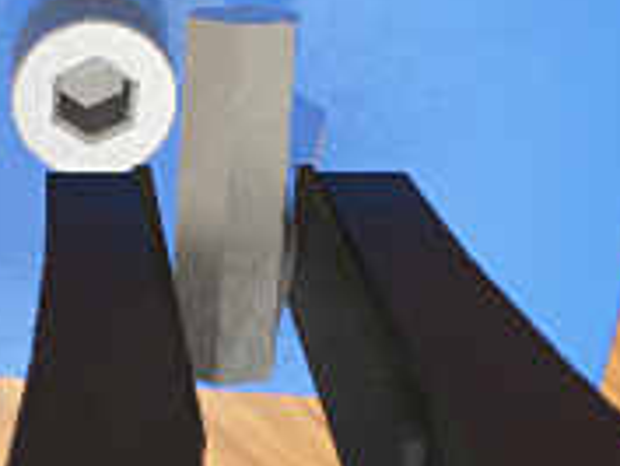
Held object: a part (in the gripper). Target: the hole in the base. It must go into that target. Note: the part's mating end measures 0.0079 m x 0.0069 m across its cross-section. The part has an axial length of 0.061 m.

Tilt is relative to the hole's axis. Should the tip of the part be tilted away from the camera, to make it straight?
No
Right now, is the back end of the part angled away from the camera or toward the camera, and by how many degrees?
Toward the camera, 12 degrees
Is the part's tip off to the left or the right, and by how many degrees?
The right, 10°
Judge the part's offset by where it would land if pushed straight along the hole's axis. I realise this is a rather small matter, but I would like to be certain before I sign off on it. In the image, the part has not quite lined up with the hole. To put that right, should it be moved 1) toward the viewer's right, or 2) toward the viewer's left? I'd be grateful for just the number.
2
